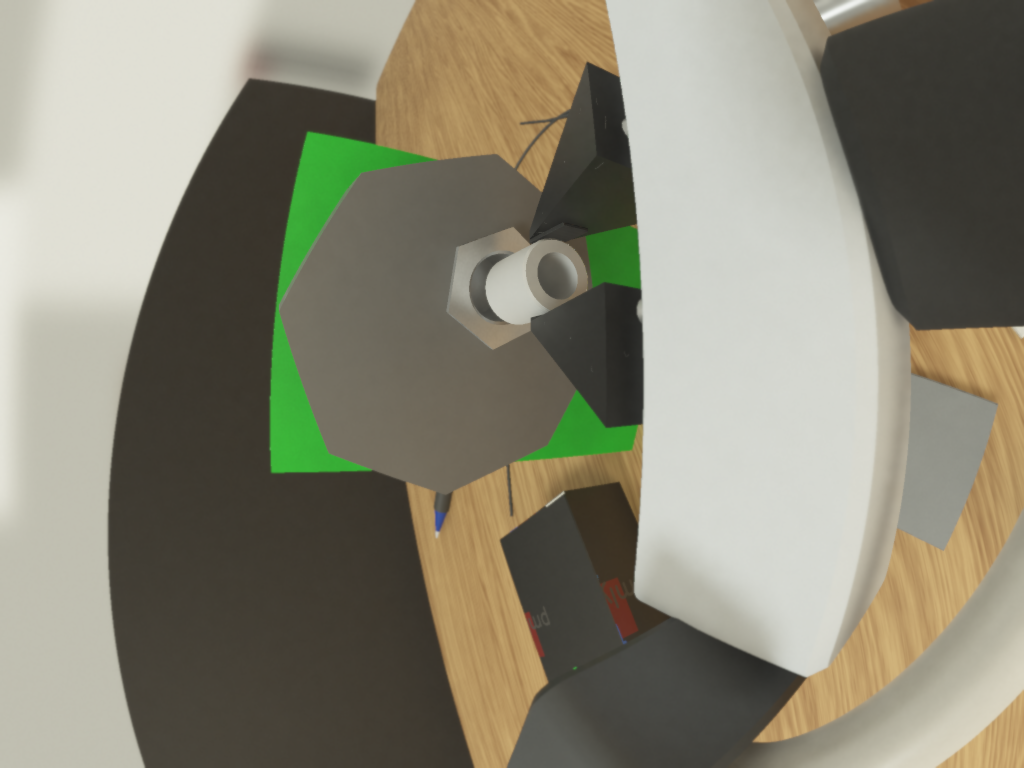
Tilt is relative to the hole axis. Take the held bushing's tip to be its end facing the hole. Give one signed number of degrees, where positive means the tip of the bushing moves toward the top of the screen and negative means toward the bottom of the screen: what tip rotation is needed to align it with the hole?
13.5
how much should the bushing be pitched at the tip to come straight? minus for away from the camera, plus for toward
+3.3°
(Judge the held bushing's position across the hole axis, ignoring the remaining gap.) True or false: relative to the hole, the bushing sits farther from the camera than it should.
True
